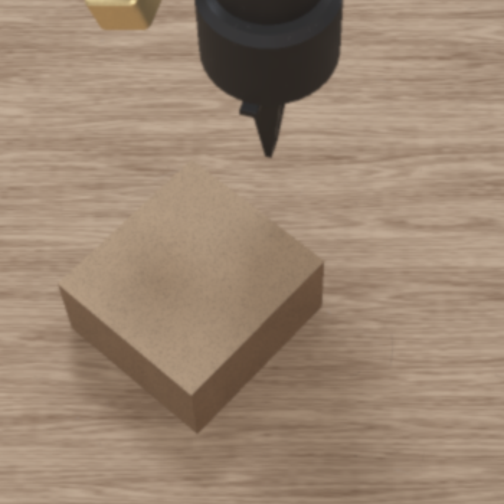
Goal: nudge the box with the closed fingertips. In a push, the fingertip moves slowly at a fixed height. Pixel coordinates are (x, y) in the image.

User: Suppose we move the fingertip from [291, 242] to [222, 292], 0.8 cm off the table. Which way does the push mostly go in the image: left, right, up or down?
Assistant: left

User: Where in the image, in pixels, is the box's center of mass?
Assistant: [194, 295]

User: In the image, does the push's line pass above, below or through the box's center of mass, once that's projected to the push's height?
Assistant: Through it

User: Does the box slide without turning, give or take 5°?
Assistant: Yes.
